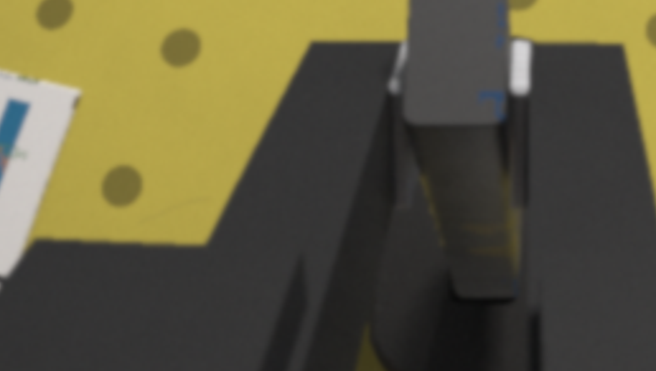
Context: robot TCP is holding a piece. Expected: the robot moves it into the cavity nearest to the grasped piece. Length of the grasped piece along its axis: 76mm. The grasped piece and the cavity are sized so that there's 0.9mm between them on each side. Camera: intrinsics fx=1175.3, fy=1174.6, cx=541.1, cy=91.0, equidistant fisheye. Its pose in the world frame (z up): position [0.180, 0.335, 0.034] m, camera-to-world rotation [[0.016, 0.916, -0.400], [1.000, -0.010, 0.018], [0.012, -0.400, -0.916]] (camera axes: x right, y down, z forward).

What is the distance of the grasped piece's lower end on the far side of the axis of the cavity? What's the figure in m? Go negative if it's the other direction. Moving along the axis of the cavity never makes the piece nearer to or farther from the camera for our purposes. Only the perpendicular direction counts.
-0.002

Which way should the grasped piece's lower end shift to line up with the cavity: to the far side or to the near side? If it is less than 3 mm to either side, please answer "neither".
neither

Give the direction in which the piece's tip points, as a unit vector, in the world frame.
[0.00, 0.02, -1.00]

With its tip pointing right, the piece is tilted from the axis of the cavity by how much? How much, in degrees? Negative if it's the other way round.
1

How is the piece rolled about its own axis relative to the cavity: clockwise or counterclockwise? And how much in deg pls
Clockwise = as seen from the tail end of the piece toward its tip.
counterclockwise, 2°

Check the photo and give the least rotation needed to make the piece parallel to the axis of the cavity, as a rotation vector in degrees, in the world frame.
[-1, 0, 0]

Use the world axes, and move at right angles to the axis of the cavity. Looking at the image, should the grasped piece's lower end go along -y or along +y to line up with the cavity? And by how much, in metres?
-y, 0.001 m

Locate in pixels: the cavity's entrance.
[483, 248]

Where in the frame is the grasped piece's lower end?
[489, 244]

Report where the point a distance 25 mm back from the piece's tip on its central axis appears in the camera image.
[481, 197]

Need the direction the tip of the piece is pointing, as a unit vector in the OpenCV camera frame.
[0.01, 0.40, 0.92]

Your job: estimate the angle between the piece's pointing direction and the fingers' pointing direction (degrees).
45°

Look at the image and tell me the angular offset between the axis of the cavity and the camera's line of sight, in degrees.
16°

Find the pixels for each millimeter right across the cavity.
5.7

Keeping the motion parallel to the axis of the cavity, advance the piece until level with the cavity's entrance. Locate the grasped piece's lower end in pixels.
[490, 260]
